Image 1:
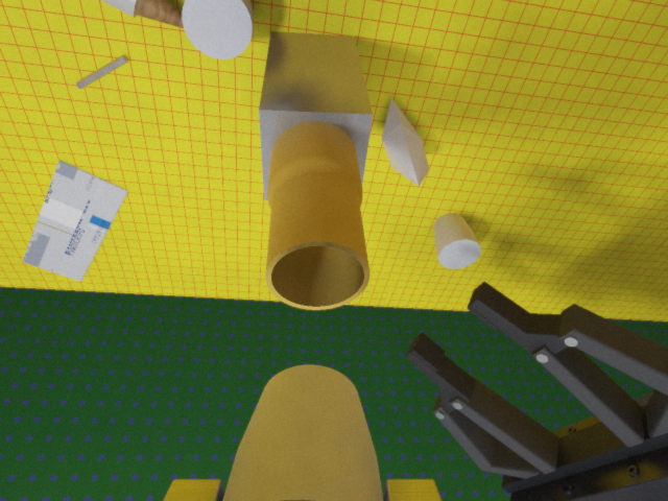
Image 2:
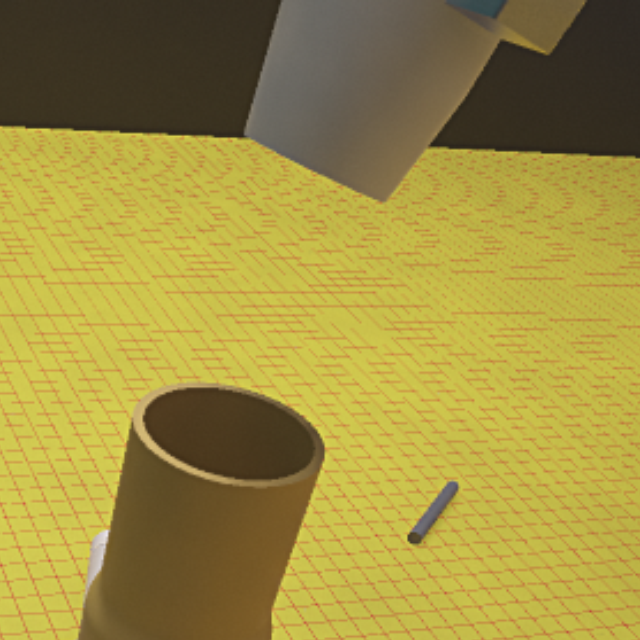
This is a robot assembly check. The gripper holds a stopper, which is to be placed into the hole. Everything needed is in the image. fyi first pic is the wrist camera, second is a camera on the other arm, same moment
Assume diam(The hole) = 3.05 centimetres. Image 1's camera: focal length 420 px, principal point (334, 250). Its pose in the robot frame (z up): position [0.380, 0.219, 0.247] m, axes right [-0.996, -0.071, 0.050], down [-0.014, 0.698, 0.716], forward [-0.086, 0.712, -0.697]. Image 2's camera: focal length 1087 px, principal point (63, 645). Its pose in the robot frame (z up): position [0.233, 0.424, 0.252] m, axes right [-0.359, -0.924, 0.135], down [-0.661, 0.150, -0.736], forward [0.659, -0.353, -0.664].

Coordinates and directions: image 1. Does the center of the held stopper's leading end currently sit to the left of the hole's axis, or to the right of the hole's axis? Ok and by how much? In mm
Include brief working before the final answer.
Leading end at (310, 401), hole at (318, 278)
Gap along the axis ≈ 43.8 mm
Pushed straight in, it lands at (309, 269)
Its miss has a component of 8.8 px to the left
Scale that way ≈ 3.09 px/mm
Offset = 8.8 / 3.09 = 2.8 mm
Answer: 2.8 mm left
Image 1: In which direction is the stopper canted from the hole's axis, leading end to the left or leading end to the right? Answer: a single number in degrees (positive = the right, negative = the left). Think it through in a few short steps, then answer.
Leading end at (310, 401)
20 mm back along its center line: (305, 477)
If it were straight, that would be at (311, 491)
The difference has a component of 5.2 px to the left
At about 4.79 px/mm, that's 5.2 / 4.79 = 1.1 mm
Its rear end leans asin(1.1 / 20) = 3° that way, so its leading end points to the right
Answer: 3
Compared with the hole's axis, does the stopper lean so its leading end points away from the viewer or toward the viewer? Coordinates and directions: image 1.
away
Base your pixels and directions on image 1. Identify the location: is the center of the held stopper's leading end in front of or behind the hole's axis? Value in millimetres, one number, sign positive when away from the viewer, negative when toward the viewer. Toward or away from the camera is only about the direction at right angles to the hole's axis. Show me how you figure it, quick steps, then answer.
Image 1: leading end at (310, 401), hole at (318, 278)
Image 2: leading end at (314, 168), hole at (228, 431)
Let g be the gap along the axis, d the offset away from image 1's camera, and s the offset to the right in image 1
s ≈ -2.8 mm
In image 1 it looks 30.2 mm out along the axis: 0.76 g + 0.65 d + 0.01 s = 30.2
In image 2 it looks 40.8 mm out along the axis: 0.88 g - 0.3 d - 0.38 s = 40.8
Solving: g = 43.6 mm, d = -4.5 mm
Answer: -4.5
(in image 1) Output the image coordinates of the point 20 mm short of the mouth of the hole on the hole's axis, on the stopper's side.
(319, 330)
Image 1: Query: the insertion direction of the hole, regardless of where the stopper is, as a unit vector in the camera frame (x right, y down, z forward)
[-0.05, -0.72, 0.70]
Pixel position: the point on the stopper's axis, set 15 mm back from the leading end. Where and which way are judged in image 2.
(365, 65)
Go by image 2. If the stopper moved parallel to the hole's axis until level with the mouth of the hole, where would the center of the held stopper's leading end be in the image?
(243, 420)
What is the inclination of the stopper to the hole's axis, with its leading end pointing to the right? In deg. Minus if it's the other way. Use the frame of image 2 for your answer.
-12
